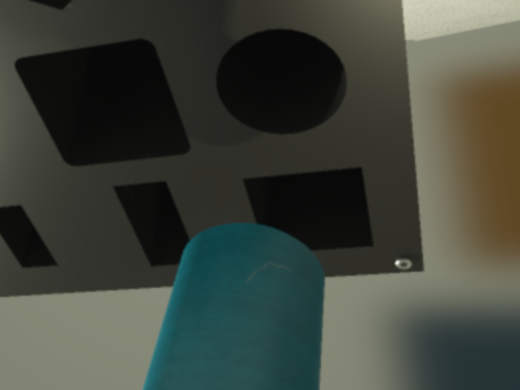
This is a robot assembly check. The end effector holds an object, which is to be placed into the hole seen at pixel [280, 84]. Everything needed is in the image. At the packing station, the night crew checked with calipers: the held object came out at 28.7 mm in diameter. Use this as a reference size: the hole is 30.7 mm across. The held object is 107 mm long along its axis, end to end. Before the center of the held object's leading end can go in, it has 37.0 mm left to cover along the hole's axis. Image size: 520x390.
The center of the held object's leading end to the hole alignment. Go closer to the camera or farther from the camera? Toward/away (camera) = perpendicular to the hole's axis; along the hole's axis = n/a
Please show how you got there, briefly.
Tip at [253, 265], hole at [280, 84]
Gap along the axis ≈ 37.0 mm
Pushed straight in, it lands at [262, 142]
Its miss has a component of 58.8 px farther from the camera
Scale that way ≈ 3.18 px/mm
Offset = 58.8 / 3.18 = 18.5 mm
Answer: Closer

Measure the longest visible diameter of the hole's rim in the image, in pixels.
131

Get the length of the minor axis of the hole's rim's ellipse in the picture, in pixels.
105

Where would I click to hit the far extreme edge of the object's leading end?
[251, 302]

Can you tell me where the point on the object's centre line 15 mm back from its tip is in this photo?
[241, 333]

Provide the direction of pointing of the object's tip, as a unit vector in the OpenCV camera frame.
[0.18, -0.54, 0.82]

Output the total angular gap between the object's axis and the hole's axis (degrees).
5
